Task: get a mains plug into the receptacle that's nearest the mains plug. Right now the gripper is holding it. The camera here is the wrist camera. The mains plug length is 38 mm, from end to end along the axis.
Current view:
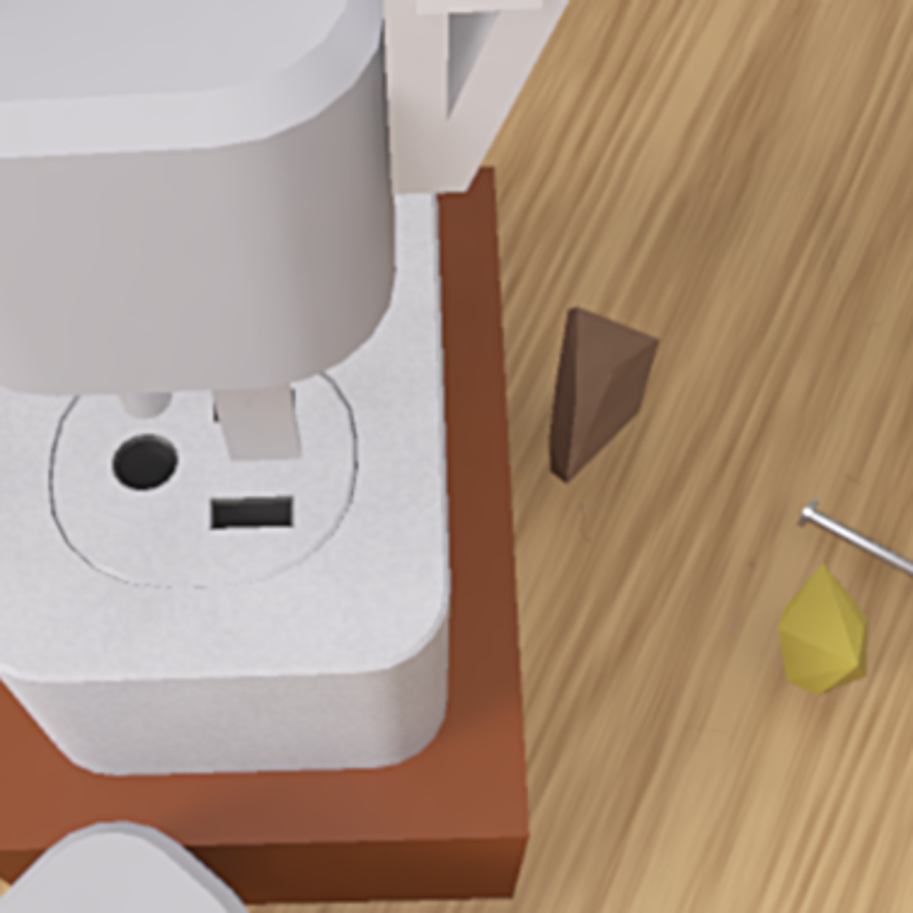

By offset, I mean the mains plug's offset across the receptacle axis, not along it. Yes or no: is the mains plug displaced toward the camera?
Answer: Yes

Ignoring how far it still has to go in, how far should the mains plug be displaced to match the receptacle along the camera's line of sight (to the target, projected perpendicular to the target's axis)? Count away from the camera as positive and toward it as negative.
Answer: +2.6 mm

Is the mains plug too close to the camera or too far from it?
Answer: Too close

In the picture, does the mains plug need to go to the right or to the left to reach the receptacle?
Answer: It needs to go to the left.

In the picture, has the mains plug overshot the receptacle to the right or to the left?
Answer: It has overshot to the right.
